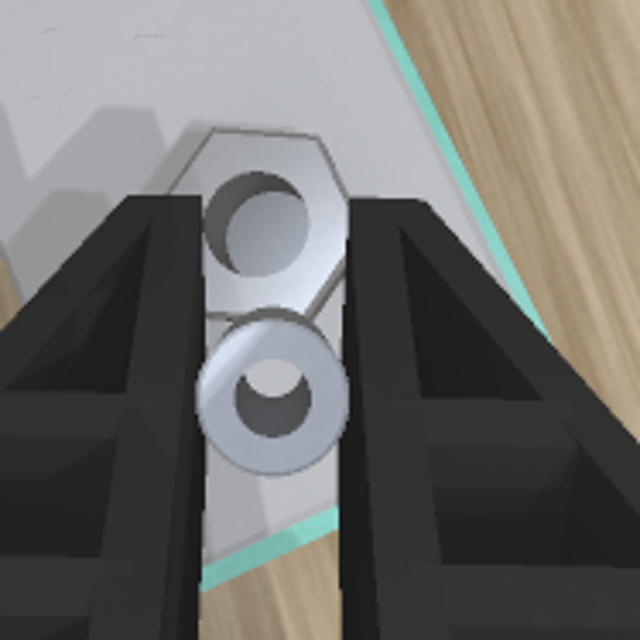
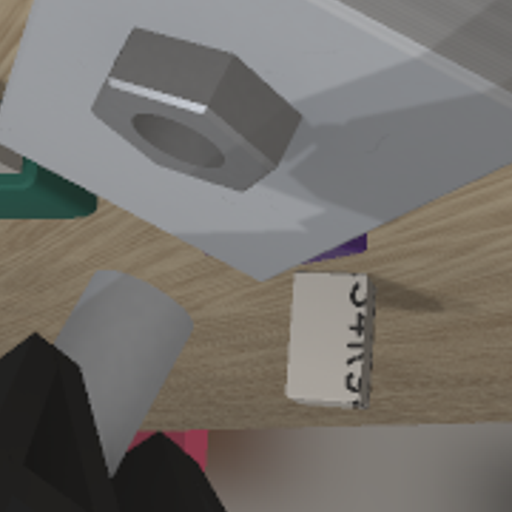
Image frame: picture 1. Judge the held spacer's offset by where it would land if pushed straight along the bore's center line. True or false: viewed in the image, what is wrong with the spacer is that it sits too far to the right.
True
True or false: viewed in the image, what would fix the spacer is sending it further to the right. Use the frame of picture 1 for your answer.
False
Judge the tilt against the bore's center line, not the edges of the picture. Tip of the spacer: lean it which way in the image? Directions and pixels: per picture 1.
Right
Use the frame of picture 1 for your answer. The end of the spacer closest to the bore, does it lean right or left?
It leans left.
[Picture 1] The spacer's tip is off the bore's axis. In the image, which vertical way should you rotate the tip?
Down
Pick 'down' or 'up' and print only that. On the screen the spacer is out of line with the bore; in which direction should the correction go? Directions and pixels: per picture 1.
up
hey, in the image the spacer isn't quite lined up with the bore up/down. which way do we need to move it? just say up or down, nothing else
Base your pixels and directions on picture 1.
up
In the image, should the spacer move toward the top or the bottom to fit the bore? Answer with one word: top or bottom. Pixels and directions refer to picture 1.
top
